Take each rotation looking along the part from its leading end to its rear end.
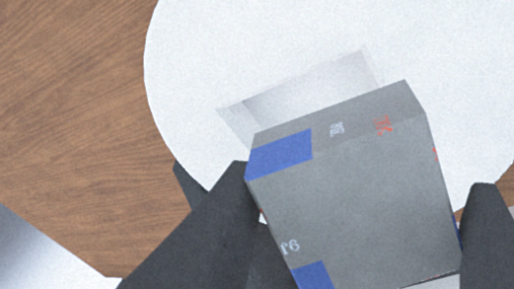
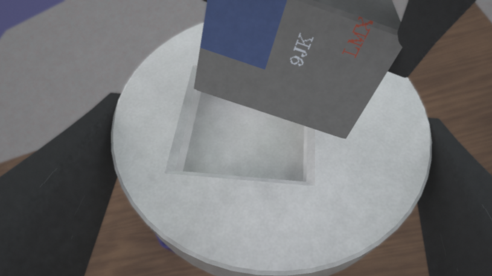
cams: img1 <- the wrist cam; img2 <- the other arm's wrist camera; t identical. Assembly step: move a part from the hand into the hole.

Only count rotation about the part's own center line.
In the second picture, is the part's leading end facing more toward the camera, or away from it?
Away

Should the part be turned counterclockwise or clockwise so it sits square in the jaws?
Counterclockwise
